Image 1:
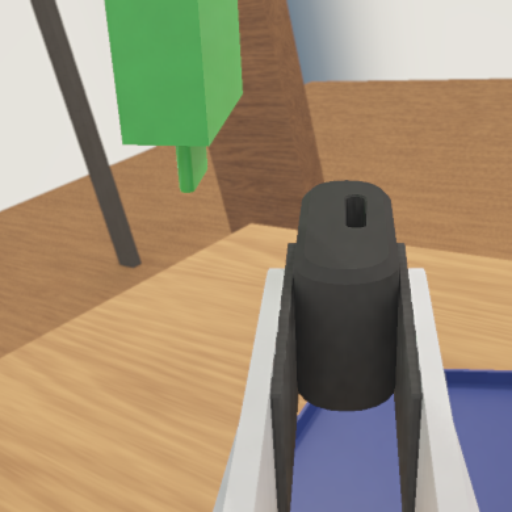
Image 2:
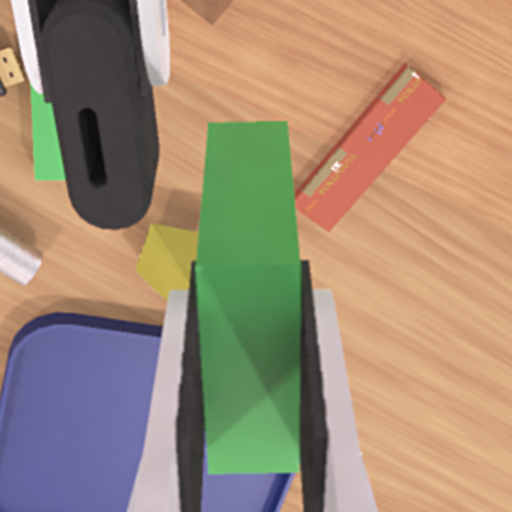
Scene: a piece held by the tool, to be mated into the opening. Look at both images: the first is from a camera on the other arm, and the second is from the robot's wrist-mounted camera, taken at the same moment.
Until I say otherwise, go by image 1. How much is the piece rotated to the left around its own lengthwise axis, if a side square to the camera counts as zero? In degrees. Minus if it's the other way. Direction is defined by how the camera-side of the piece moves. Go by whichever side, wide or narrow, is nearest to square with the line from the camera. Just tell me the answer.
+13

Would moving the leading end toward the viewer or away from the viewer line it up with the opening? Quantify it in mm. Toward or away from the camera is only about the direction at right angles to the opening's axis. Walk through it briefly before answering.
Image 1: leading end at (194, 179), opening at (355, 210)
Image 2: leading end at (249, 189), opening at (92, 148)
Let g be the gap along the axis, d the offset away from image 1's camera, and s the offset to the right in image 1
s ≈ -26.0 mm
In image 1 it looks 4.9 mm out along the axis: 0.94 g + 0.35 d + 0.04 s = 4.9
In image 2 it looks -2.7 mm out along the axis: 0.41 g + 0.79 d + 0.46 s = -2.7
Solving: g = 2.4 mm, d = 10.5 mm
=> 10.5 mm toward
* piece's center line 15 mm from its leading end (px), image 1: (186, 88)
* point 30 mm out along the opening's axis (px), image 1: (357, 11)
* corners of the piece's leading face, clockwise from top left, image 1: (195, 168), (208, 168), (193, 192), (179, 192)
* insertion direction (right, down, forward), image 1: [0.00, 0.88, 0.48]
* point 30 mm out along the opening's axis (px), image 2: (67, 228)
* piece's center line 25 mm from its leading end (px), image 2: (250, 258)
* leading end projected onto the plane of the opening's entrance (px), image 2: (249, 183)
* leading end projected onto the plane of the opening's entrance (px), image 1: (195, 192)

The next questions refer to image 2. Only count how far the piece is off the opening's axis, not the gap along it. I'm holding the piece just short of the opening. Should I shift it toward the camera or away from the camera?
I should shift it toward the camera.
